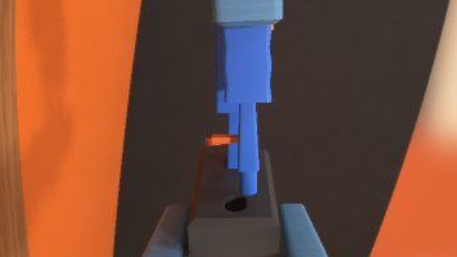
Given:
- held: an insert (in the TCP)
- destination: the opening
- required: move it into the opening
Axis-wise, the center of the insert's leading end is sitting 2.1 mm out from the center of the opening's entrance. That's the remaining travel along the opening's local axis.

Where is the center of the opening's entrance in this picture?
(235, 202)
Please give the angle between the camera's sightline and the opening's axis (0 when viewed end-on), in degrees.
62°
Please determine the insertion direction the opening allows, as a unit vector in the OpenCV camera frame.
[0.03, 0.96, 0.27]
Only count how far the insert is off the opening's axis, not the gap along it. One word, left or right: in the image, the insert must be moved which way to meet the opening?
left
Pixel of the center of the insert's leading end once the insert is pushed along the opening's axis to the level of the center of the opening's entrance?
(248, 198)
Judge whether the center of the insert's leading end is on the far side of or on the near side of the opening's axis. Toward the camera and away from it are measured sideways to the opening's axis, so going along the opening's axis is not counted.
Far side
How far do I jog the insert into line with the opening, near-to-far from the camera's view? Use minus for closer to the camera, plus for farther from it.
-1.7 mm
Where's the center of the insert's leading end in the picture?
(248, 189)
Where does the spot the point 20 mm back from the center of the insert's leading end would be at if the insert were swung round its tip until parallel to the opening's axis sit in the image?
(247, 89)
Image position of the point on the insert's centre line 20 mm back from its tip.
(247, 89)
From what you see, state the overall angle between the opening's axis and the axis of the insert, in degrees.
0°
